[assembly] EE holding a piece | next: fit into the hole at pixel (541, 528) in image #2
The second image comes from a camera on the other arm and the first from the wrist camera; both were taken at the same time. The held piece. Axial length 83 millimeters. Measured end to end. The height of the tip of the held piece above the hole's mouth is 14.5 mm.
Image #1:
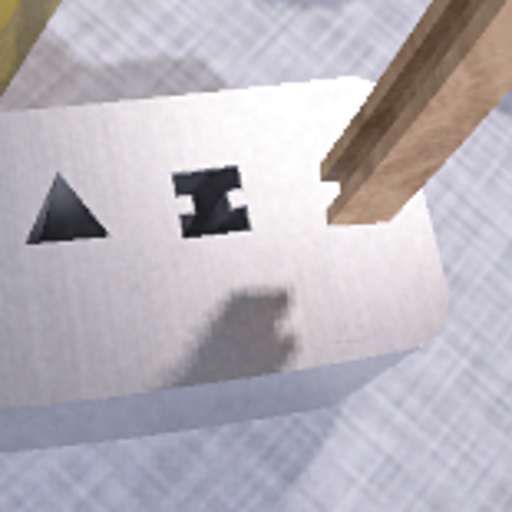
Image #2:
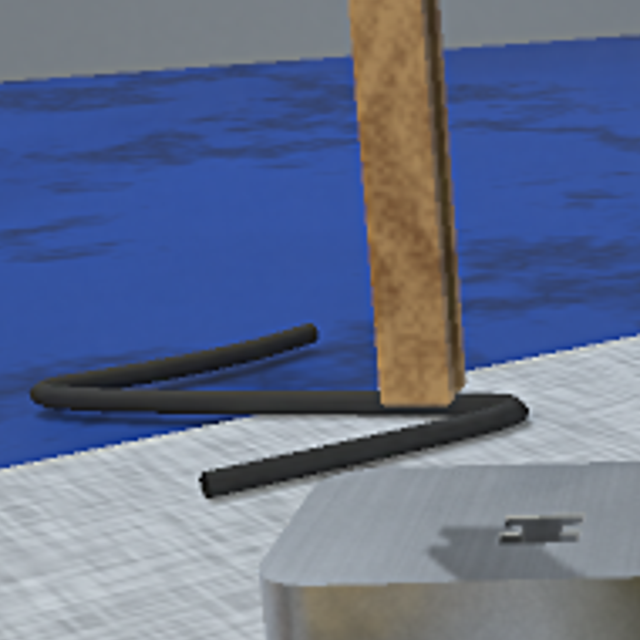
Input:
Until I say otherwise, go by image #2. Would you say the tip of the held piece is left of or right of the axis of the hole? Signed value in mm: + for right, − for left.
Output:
-12.5

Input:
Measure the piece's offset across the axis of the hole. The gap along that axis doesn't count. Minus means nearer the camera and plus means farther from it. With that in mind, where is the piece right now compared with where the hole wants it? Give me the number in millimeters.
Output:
+9.0 mm

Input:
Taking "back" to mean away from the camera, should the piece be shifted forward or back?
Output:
forward

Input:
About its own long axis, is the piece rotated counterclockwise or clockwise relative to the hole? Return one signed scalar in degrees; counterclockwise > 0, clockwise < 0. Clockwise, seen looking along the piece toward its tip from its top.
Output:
-4.8

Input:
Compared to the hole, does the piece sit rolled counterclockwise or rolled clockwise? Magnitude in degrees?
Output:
Clockwise, 4.8 degrees

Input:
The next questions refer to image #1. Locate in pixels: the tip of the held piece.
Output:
(352, 195)

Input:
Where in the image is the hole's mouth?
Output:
(211, 201)

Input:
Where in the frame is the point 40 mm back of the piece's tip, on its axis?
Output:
(477, 37)

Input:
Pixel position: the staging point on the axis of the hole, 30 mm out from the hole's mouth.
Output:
(267, 103)

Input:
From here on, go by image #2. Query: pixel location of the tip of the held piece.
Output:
(424, 397)

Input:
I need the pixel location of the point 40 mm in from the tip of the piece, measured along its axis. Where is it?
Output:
(399, 61)

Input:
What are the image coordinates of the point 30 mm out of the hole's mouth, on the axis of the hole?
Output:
(526, 281)

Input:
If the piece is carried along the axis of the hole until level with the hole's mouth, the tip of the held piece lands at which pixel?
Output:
(433, 512)

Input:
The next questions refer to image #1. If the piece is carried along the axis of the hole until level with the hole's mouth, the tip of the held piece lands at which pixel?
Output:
(318, 235)
